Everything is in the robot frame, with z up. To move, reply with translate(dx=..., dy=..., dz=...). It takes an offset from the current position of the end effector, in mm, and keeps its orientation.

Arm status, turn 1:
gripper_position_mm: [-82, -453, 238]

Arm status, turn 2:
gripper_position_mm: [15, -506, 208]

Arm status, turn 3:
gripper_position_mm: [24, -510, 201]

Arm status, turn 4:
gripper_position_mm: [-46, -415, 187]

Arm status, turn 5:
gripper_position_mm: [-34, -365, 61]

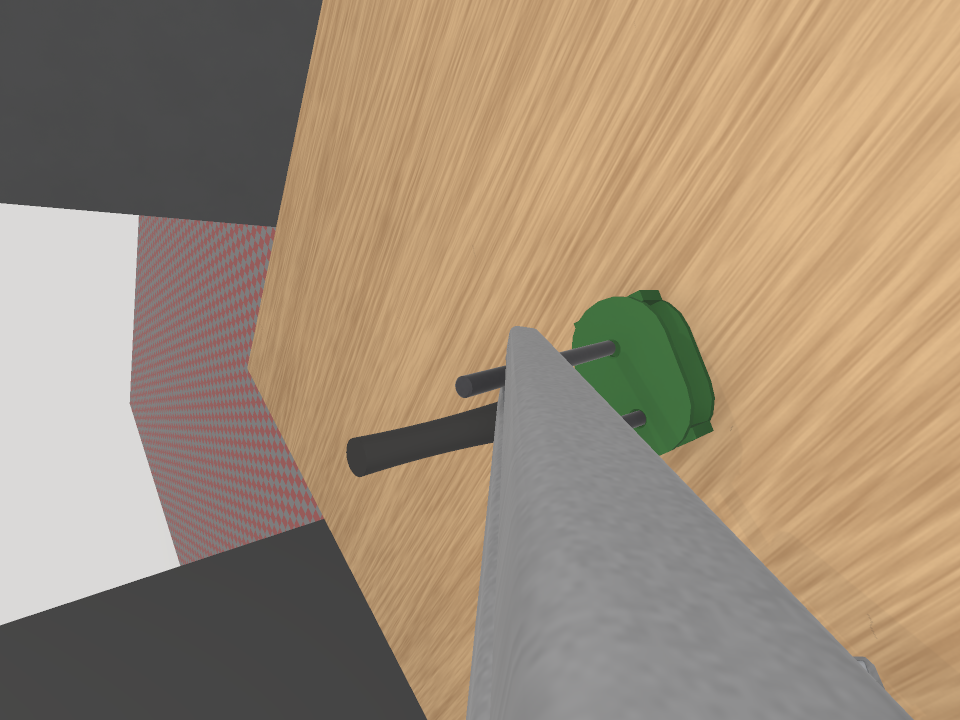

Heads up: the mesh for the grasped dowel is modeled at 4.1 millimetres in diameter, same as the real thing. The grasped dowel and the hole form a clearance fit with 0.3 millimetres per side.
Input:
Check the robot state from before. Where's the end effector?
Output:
[-34, -365, 61]
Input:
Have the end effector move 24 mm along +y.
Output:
translate(dx=0, dy=24, dz=0)
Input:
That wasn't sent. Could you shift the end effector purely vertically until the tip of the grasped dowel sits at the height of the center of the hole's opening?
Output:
translate(dx=0, dy=0, dz=-4)
